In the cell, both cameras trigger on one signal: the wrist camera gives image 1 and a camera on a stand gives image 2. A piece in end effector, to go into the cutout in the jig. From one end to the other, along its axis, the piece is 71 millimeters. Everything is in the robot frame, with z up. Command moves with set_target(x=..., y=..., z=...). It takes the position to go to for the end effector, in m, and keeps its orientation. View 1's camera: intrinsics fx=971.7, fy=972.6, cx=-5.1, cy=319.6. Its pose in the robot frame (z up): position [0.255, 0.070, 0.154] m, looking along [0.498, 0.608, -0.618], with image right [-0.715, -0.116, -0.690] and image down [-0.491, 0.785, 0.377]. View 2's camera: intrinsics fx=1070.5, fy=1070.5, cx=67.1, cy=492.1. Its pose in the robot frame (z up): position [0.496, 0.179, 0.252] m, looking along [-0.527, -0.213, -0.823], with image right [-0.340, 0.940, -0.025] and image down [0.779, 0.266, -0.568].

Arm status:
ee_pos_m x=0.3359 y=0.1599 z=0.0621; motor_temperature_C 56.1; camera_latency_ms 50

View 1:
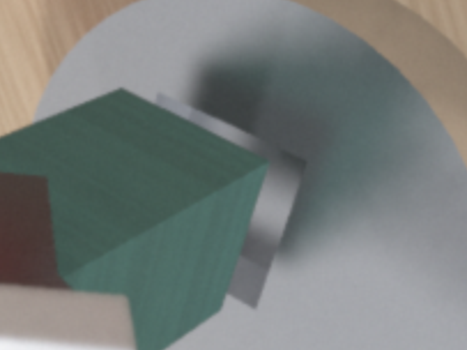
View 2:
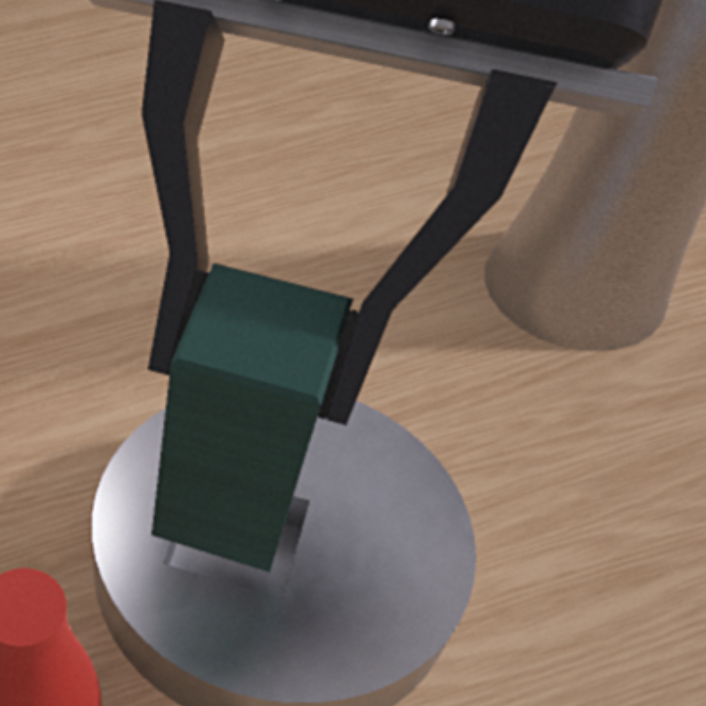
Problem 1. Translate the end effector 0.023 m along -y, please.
set_target(x=0.3359, y=0.1369, z=0.0621)

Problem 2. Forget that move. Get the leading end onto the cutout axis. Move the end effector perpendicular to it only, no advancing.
set_target(x=0.3350, y=0.1642, z=0.0621)
